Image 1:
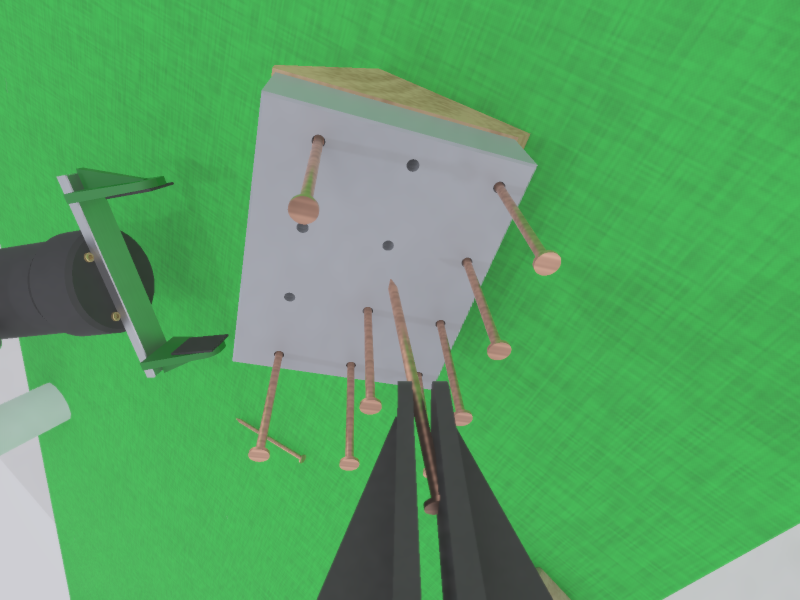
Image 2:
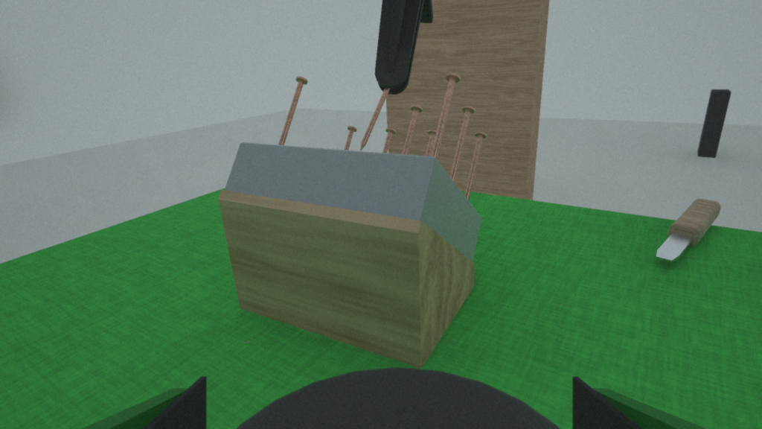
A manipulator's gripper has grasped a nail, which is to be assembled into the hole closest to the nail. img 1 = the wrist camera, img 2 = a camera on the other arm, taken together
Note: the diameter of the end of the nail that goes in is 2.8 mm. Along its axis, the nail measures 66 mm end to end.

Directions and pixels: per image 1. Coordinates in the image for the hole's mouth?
(388, 245)
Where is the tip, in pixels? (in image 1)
(390, 279)
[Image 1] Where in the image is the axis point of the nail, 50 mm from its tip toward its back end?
(423, 429)
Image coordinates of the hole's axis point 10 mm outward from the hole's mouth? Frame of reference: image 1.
(389, 262)
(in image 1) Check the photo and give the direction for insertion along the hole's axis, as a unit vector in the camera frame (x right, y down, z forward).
[-0.07, -0.58, 0.81]
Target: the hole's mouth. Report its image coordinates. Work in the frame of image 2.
(349, 181)
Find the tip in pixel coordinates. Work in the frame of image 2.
(360, 150)
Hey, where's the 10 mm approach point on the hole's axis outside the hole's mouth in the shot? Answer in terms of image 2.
(354, 163)
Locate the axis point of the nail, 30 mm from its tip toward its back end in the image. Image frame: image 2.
(380, 103)
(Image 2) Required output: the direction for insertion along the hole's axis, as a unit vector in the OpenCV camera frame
[-0.25, 0.95, -0.19]
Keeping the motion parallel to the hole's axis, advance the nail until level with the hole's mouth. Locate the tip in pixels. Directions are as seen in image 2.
(351, 181)
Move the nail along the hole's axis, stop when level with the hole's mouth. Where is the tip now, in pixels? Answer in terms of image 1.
(387, 248)
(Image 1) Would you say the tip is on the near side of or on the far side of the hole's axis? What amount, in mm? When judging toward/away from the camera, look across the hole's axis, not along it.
Far side, 1 mm
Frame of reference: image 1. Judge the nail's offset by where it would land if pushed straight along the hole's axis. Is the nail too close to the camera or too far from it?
Too far
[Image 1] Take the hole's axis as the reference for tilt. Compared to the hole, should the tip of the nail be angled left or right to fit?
Right.
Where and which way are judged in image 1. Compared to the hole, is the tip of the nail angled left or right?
Left.
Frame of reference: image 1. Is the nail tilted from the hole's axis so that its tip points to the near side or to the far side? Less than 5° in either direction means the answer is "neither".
Near side
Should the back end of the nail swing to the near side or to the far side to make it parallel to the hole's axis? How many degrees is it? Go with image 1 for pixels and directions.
Near side, 7°
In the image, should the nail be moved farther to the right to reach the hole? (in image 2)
No
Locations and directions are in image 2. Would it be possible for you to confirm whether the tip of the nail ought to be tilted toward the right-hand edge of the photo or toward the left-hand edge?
It ought to be tilted toward the right-hand edge.
